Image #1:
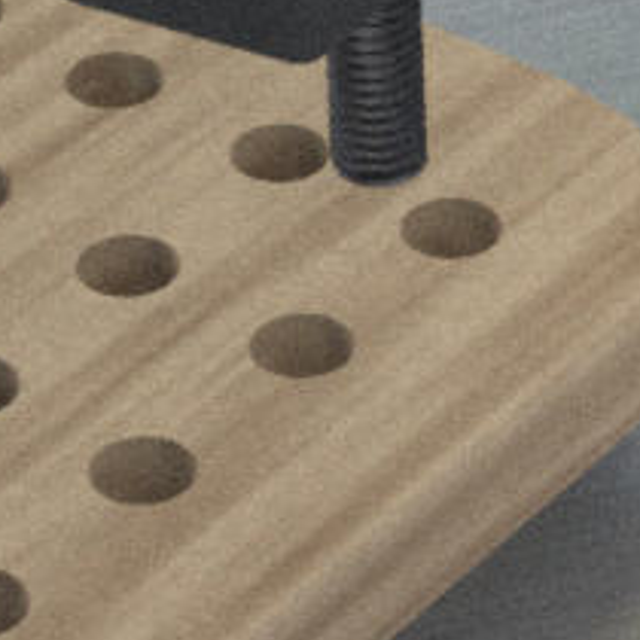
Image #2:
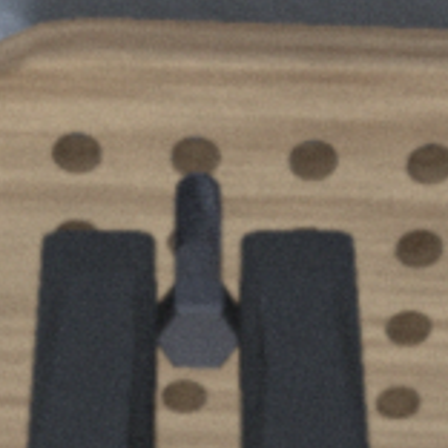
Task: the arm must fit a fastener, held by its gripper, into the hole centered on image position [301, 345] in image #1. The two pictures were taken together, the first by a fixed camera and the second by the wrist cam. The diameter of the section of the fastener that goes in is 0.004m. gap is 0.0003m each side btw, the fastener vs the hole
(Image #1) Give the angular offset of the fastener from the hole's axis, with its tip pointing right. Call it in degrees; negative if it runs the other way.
0
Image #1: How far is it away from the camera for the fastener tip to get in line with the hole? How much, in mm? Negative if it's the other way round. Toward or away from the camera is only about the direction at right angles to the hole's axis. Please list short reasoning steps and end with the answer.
Image #1: tip at (379, 162), hole at (301, 345)
Image #2: tip at (198, 189), hole at (195, 157)
Let g be the gap along the axis, d the offset away from image #1's camera, and s the offset to the right in image #1
s ≈ 3.6 mm
In image #1 it looks 7.2 mm out along the axis: 0.8 g + 0.6 d - 0.01 s = 7.2
In image #2 it looks 0.2 mm across the axis (right is positive): -0.79 d - 0.61 s = 0.2
Solving: g = 11.3 mm, d = -3.0 mm
Answer: 3.0
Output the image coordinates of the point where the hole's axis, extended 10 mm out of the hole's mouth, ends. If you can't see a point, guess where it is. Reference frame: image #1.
(290, 149)
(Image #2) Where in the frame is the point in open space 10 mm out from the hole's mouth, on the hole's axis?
(195, 225)
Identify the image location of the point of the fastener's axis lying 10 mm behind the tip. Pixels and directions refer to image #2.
(198, 264)
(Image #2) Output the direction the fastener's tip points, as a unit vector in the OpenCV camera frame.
[0.00, -0.65, 0.76]
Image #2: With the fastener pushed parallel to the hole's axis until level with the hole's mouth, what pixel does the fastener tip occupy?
(198, 113)
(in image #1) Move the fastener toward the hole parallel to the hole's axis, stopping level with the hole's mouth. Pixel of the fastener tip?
(389, 386)
